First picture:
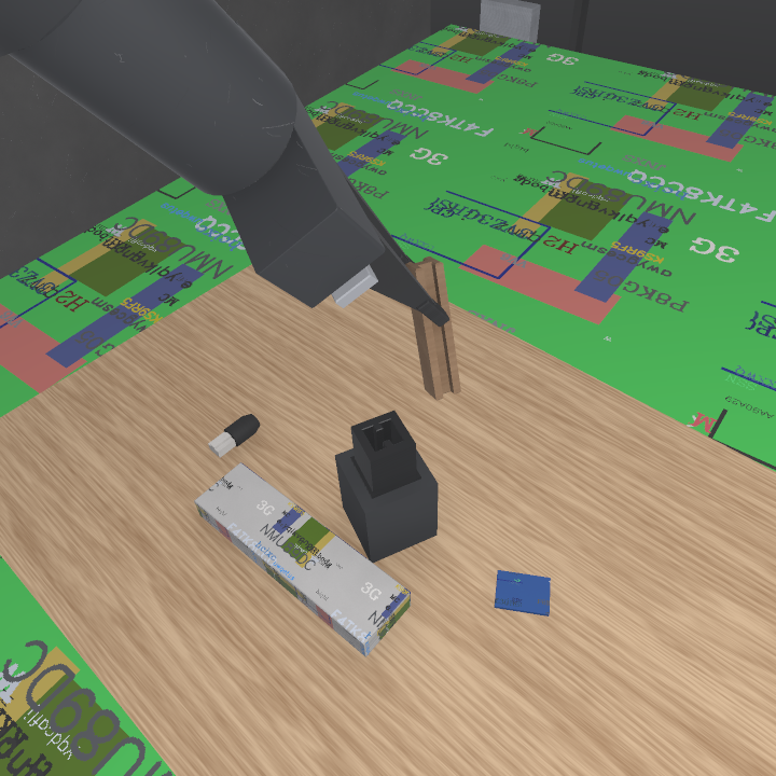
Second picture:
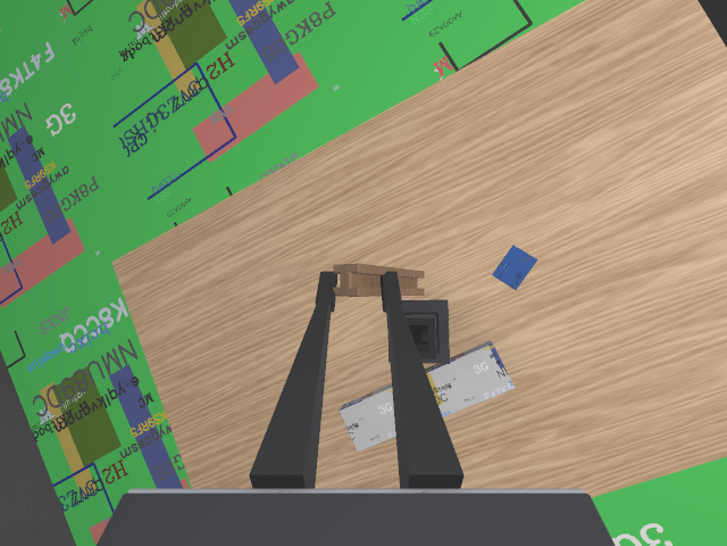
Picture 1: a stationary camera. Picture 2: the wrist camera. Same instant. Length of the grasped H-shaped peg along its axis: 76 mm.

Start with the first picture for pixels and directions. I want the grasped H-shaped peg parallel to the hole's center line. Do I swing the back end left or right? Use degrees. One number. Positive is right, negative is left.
8

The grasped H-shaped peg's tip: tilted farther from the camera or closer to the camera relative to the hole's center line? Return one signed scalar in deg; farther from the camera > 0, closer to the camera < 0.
-19

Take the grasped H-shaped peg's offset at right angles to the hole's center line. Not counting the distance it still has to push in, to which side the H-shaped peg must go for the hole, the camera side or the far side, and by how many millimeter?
To the camera side, 14.6 mm.

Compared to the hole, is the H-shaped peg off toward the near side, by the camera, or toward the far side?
Toward the far side, 14.6 mm.

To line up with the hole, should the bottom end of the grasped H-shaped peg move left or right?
left

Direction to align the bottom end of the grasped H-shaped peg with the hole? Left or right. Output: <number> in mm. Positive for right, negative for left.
-34.4
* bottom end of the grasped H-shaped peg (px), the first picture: [442, 391]
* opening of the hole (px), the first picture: [382, 434]
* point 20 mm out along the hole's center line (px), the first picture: [381, 411]
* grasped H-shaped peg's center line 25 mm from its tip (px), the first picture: [436, 351]
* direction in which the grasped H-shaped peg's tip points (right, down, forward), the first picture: [0.17, 0.88, 0.44]
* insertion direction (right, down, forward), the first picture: [0.04, 0.69, 0.72]
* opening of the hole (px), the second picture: [414, 338]
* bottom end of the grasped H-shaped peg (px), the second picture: [413, 283]
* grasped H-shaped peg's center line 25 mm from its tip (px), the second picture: [395, 282]
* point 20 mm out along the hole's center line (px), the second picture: [412, 342]
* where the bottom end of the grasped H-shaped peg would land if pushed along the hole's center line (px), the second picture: [415, 283]
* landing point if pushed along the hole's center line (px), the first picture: [442, 414]
